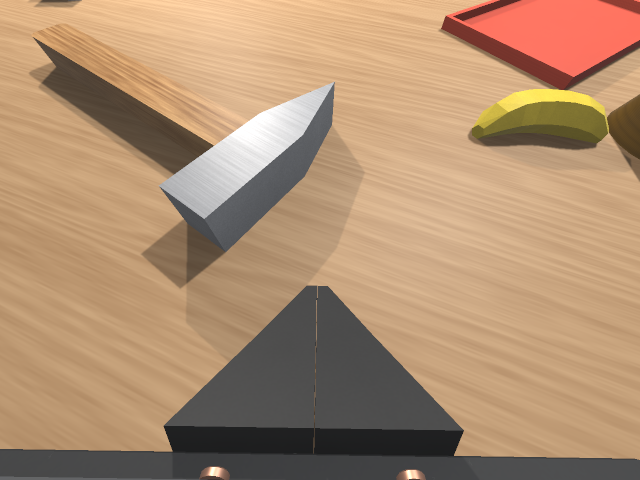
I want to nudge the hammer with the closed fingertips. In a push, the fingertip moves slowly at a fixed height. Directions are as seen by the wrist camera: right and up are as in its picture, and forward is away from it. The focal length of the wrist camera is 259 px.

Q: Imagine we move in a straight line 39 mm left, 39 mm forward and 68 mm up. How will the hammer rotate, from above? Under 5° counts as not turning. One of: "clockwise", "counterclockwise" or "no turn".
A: no turn
